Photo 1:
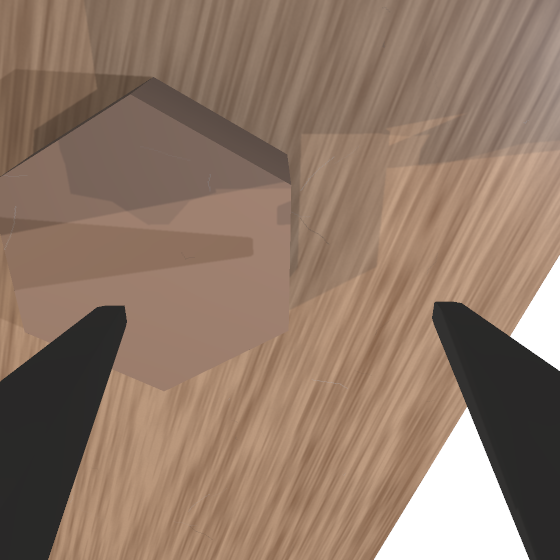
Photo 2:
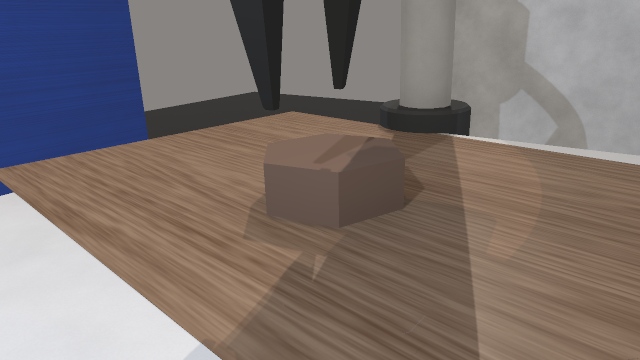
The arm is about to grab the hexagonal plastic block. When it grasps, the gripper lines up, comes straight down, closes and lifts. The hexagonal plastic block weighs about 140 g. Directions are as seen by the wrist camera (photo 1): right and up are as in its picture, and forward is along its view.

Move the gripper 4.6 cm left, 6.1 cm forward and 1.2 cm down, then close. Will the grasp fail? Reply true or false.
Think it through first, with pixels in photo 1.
Open fingertips: [35, 338] and [237, 335]
Their height above the table: 1.5 cm
Way in: a finger hits the hexagonal plastic block at [235, 356].
Answer: true
